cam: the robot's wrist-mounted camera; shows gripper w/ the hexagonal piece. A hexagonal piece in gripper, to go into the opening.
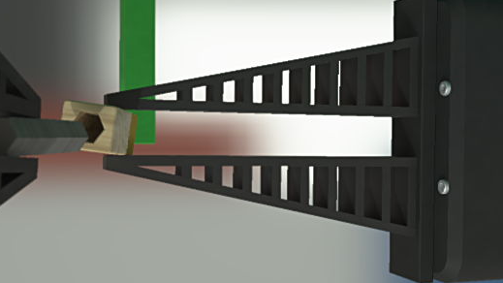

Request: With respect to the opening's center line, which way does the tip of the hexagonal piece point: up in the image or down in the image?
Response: up
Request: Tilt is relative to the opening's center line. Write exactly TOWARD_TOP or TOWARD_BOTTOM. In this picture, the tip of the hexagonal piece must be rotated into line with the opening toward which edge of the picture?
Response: TOWARD_BOTTOM
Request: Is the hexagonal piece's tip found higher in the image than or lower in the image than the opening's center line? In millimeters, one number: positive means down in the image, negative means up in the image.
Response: 3
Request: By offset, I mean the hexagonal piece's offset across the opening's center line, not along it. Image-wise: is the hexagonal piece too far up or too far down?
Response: Too far down
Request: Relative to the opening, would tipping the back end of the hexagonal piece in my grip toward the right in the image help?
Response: Yes
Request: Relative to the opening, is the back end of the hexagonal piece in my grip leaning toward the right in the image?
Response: No
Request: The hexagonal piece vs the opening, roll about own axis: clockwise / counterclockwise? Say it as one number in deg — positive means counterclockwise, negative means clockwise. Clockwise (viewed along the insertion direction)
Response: 2
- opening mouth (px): [87, 126]
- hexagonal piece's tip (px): [72, 135]
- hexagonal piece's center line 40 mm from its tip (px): [17, 136]
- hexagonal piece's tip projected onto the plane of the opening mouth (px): [79, 137]
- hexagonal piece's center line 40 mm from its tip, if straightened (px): [23, 127]
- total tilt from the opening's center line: 3°
